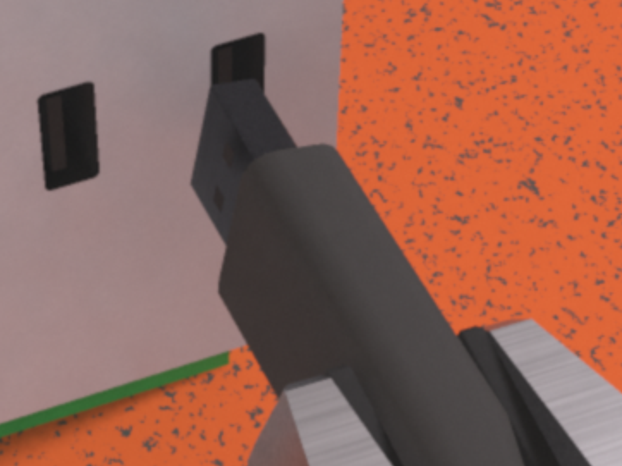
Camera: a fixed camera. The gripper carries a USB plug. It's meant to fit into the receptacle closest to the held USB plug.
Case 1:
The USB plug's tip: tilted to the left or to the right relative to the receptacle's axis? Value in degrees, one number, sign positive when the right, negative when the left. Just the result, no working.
-2.2
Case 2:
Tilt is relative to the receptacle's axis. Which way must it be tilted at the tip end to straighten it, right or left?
right
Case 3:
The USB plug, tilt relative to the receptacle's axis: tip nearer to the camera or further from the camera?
further
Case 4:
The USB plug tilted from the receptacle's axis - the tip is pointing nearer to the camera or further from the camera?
further
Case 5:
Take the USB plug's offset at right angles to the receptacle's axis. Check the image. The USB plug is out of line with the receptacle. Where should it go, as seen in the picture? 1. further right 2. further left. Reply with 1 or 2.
1
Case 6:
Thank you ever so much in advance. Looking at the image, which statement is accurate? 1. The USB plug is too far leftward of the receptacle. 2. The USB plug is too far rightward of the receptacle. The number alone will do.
1
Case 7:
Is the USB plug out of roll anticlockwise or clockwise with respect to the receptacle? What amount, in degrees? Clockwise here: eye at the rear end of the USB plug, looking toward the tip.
clockwise, 11.3°
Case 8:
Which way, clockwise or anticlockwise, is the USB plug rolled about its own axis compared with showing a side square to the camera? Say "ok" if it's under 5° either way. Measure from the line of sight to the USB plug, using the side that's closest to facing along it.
clockwise
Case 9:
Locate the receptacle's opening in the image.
[237, 88]
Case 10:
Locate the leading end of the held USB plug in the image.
[221, 131]
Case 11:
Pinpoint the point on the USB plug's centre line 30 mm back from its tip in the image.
[363, 367]
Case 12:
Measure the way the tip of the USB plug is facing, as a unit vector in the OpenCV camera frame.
[-0.40, -0.67, 0.63]
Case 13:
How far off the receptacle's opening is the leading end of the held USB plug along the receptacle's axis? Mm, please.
3.9 mm
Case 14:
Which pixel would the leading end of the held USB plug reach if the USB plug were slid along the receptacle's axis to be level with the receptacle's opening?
[205, 101]
